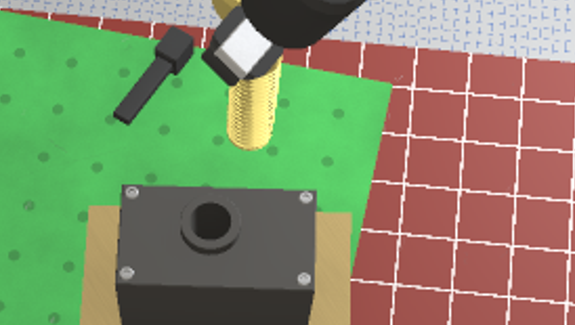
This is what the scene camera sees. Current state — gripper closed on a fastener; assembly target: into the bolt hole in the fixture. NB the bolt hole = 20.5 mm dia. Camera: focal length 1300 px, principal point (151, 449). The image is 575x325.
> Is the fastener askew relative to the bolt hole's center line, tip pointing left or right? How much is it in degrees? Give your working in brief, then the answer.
Tip at (249, 131)
30 mm back along its center line: (253, 91)
If it were straight, that would be at (251, 92)
The difference has a component of 1.6 px right
At about 2.46 px/mm, that's 1.6 / 2.46 = 0.7 mm
Its back end leans asin(0.7 / 30) = 1° that way, so its tip points left
So: left, 1°
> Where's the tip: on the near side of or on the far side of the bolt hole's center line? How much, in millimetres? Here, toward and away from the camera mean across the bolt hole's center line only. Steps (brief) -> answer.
Tip at (249, 131), bolt hole at (210, 221)
Gap along the axis ≈ 82.2 mm
Pushed straight in, it lands at (243, 220)
Its miss has a component of 2.1 px to the far side
Scale that way ≈ 1.85 px/mm
Offset = 2.1 / 1.85 = 1.1 mm
So: far side, 1.1 mm
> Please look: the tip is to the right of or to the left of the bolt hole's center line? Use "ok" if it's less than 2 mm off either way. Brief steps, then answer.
Tip at (249, 131), bolt hole at (210, 221)
Gap along the axis ≈ 82.2 mm
Pushed straight in, it lands at (243, 220)
Its miss has a component of 33.3 px right
Scale that way ≈ 2.04 px/mm
Offset = 33.3 / 2.04 = 16.3 mm
So: right
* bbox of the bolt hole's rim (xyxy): [189, 202, 231, 240]
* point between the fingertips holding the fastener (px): (258, 23)
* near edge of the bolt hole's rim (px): (209, 240)
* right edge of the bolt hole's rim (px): (231, 221)
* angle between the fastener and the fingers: 23°
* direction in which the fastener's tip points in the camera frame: [0.02, 0.31, 0.95]
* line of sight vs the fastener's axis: 32°
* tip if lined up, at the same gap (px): (211, 133)
